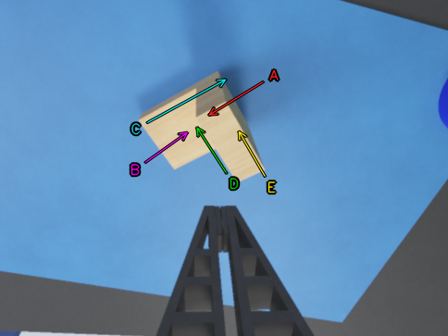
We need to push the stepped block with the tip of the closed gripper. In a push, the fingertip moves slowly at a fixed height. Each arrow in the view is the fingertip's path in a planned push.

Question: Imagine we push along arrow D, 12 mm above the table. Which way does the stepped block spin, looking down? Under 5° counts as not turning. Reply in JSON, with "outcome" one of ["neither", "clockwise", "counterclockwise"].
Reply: {"outcome": "clockwise"}
